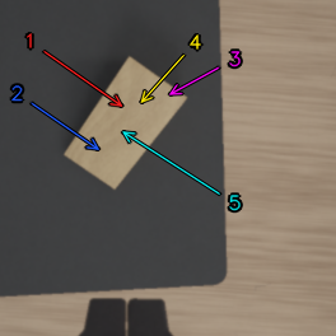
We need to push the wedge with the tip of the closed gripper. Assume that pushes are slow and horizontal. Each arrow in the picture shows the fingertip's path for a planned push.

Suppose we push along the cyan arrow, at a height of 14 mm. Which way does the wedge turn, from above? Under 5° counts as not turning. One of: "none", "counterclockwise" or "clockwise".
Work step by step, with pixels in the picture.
The push goes from [219, 193] to [123, 132].
In the picture, it goes mostly left.
The center of mass is at [131, 113].
The push's line passes below the center of mass.
Pushing left, below the center of mass, turns it clockwise.
Answer: clockwise
